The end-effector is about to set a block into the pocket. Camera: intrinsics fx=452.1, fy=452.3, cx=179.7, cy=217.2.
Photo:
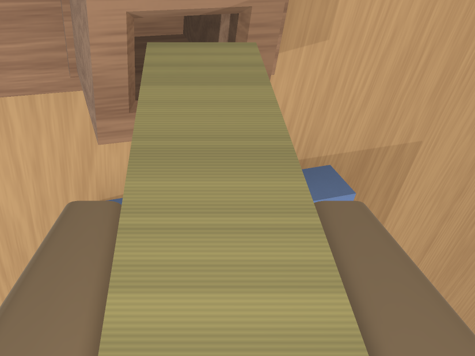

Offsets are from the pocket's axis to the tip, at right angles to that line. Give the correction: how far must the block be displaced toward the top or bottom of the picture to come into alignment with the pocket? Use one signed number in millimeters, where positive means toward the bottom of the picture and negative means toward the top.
-1.8 mm

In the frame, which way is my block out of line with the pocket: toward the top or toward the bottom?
bottom

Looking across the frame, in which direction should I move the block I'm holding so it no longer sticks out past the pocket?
To the left.

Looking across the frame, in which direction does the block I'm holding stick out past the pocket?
To the right.

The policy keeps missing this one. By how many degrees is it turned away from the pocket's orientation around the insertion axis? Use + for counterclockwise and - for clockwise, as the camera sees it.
2.7°

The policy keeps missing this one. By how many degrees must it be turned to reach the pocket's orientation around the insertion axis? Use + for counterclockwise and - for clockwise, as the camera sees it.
-2.7°

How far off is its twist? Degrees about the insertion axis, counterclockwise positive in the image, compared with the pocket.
+2.7

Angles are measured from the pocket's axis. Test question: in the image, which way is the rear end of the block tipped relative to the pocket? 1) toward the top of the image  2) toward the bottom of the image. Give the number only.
1

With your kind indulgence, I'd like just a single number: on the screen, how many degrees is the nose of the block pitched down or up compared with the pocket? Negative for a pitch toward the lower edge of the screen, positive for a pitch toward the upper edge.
-2.1°

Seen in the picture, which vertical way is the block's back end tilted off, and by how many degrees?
Up, 2.1°

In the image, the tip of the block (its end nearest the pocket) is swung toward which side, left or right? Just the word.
right

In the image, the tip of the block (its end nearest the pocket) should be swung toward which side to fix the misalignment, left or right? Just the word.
left
